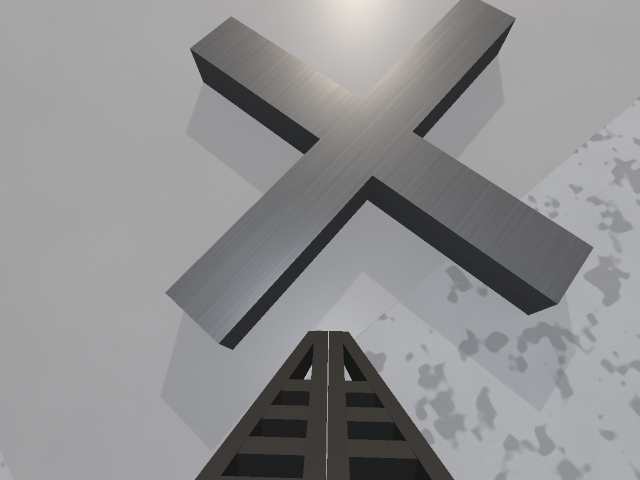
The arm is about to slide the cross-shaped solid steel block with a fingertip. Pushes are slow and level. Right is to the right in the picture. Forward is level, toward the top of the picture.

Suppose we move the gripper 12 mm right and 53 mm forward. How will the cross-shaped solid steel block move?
It slides along with almost no turn.

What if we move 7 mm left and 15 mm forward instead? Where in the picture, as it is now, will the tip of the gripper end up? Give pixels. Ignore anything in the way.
(302, 281)
